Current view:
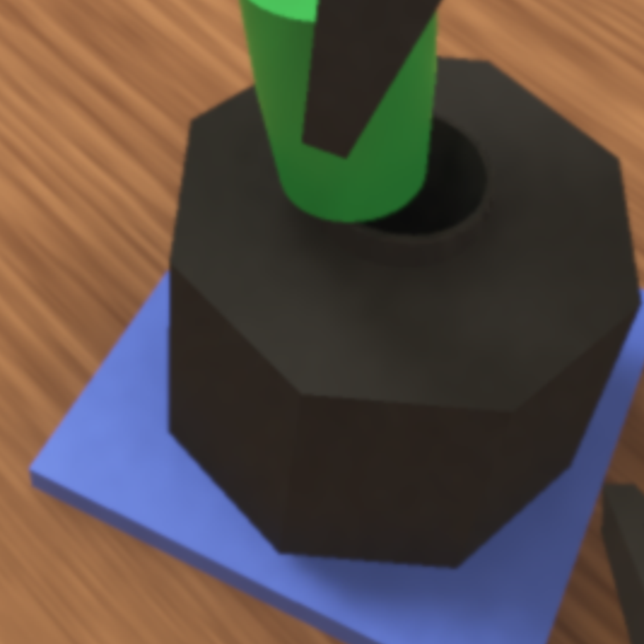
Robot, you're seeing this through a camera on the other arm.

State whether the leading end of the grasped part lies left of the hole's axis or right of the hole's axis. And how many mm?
left, 8 mm

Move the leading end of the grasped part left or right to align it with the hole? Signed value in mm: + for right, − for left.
+8

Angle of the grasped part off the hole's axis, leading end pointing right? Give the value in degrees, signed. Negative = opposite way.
+10

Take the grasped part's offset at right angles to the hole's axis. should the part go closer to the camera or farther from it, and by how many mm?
farther from the camera, 6 mm

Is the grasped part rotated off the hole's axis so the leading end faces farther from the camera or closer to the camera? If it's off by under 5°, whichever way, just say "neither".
neither

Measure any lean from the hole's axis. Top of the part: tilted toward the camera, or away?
Away
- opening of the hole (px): (402, 169)
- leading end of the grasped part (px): (352, 169)
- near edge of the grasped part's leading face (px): (341, 221)
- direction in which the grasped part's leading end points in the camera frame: [0.09, 0.75, 0.66]
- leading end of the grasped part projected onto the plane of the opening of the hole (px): (349, 186)
